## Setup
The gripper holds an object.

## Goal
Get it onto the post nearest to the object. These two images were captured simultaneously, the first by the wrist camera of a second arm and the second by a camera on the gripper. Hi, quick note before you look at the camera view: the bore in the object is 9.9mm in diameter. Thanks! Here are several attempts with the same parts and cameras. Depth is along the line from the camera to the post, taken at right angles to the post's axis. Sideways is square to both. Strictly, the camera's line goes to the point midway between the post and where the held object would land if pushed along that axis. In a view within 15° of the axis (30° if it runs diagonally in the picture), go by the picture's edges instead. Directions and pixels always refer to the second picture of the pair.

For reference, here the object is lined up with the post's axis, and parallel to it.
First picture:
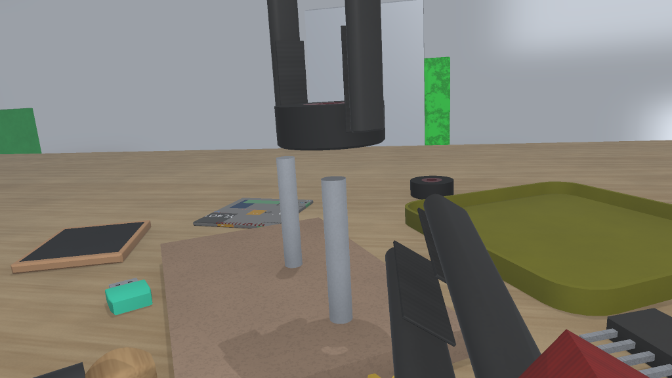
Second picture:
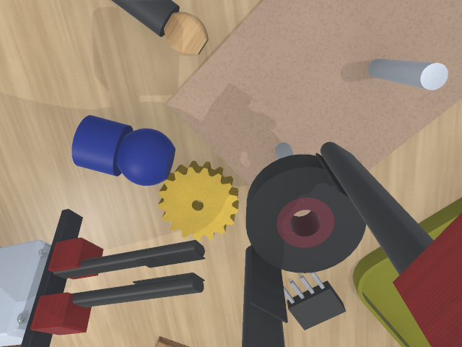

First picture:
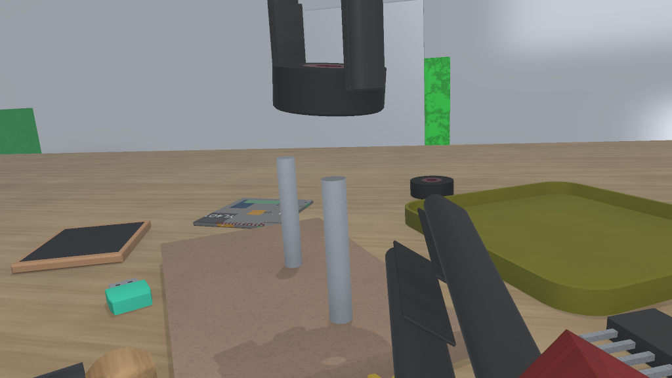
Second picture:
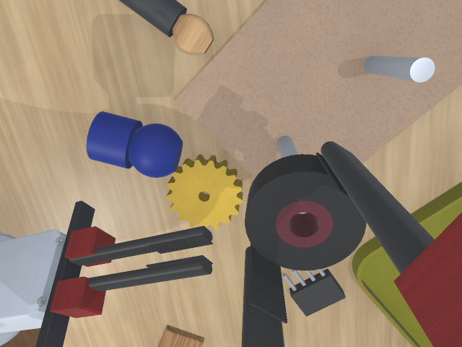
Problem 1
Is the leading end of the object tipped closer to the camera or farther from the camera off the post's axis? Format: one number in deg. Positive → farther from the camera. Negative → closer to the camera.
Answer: -5
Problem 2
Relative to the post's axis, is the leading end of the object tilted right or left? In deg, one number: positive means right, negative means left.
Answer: 6
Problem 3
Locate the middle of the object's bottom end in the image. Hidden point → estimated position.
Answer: x=301, y=202
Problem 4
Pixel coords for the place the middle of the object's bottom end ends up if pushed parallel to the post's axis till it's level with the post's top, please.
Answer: x=292, y=177
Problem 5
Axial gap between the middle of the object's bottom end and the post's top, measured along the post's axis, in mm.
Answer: 26 mm

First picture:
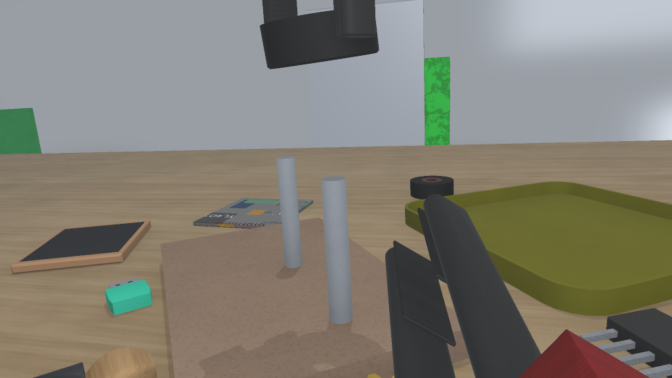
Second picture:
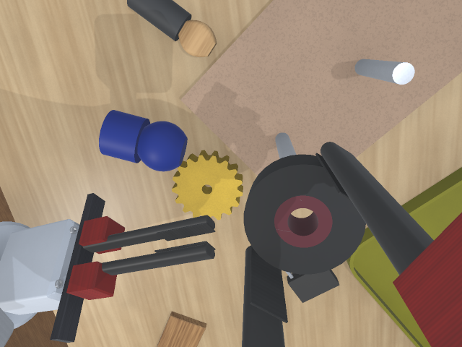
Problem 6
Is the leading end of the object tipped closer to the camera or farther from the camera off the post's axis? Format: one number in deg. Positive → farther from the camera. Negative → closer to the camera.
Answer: 5
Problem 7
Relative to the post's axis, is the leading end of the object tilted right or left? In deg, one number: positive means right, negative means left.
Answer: 4
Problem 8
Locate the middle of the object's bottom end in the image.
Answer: x=301, y=205
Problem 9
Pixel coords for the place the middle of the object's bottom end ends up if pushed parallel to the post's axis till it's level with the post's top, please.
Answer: x=289, y=167
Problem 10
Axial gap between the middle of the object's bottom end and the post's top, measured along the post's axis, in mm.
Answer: 42 mm
